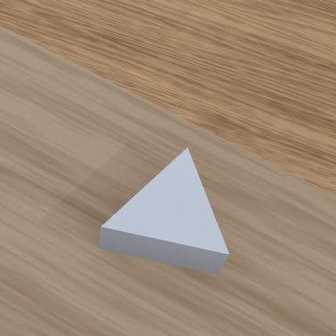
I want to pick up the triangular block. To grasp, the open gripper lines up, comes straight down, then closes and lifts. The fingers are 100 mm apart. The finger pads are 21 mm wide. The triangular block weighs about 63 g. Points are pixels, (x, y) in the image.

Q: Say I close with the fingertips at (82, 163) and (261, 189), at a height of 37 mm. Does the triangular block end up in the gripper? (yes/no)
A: no
